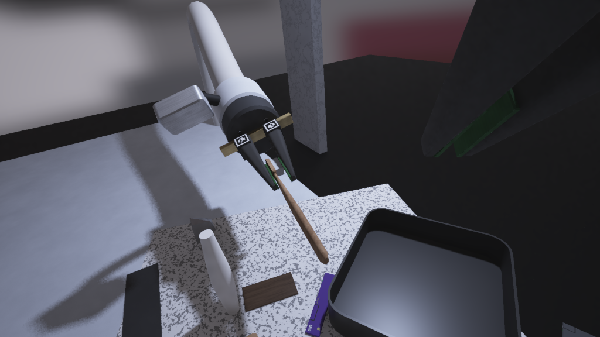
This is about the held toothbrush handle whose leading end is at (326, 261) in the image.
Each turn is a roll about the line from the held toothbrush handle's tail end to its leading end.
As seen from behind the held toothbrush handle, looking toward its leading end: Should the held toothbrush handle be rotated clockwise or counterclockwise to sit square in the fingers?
clockwise

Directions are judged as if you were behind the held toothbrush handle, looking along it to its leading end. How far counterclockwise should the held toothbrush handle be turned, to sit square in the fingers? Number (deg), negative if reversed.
-16

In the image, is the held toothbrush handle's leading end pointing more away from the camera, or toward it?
toward
